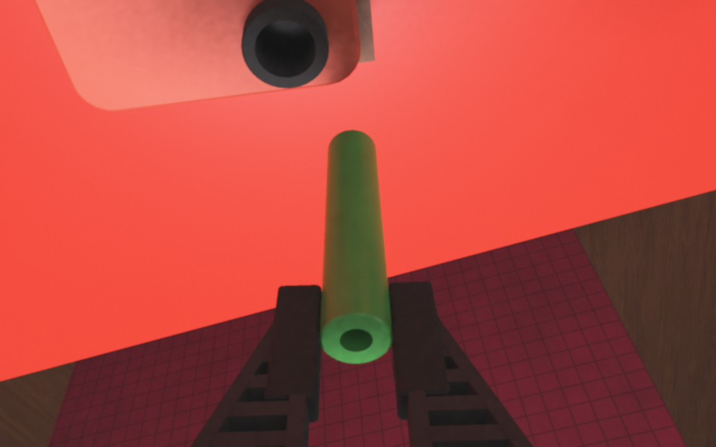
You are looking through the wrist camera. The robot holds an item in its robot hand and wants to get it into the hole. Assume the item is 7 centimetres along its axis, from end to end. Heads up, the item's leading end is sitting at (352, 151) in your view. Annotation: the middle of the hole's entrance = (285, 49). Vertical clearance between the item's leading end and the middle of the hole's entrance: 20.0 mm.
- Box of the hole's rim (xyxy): [254, 20, 315, 77]
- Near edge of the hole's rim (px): (282, 20)
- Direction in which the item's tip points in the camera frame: [-0.02, -0.59, 0.81]
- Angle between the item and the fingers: 0.0°
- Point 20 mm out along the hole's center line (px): (284, 84)
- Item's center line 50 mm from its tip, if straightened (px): (368, 281)
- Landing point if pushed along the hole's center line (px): (347, 114)
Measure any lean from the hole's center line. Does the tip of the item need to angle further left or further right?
Further left
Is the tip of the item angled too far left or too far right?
Too far right
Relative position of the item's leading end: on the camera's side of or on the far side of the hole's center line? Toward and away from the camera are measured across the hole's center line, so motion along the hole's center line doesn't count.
Far side
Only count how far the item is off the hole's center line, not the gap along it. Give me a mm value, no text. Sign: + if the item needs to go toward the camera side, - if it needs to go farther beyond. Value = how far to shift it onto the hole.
22
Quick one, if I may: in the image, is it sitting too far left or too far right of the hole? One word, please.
right
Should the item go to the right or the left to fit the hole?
It should go to the left.
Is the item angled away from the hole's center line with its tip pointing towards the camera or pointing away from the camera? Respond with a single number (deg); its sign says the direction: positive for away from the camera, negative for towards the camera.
4.7
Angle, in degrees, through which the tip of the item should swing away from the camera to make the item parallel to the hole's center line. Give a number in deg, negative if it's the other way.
-4.7
